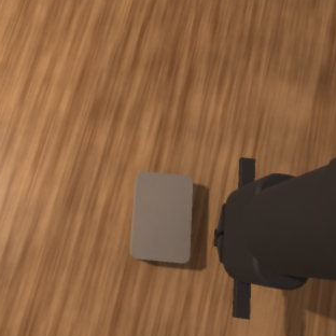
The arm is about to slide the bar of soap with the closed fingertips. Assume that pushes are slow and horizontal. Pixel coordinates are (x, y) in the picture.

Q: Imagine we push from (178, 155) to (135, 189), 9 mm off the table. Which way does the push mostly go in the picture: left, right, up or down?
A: left

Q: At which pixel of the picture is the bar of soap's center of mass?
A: (160, 217)

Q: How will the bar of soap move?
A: It slides, and turns counterclockwise by about 30° (seen from above).
